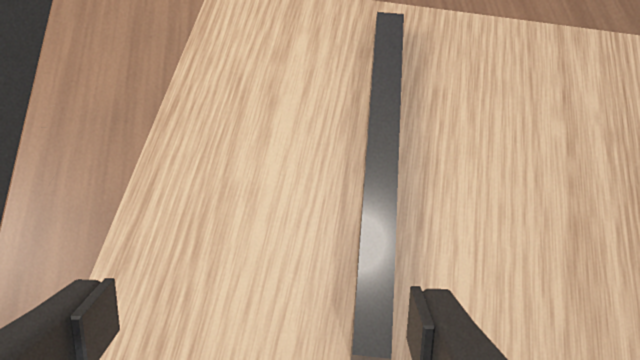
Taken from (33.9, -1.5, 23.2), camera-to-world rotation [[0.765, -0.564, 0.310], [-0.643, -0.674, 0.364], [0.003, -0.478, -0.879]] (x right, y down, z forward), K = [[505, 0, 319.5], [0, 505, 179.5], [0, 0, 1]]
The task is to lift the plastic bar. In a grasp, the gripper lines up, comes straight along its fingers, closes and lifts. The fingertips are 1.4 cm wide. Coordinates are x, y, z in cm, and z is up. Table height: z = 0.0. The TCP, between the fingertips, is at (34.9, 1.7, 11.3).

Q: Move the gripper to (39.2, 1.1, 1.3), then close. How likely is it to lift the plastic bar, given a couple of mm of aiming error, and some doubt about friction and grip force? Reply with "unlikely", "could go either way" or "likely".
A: likely

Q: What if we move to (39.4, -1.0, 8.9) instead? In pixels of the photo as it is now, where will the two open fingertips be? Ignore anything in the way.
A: (336, 298) and (575, 304)

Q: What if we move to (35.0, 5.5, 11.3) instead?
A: (51, 192) and (309, 198)

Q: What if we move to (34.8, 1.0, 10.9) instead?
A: (137, 332) and (424, 340)

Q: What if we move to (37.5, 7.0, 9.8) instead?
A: (126, 133) and (341, 138)
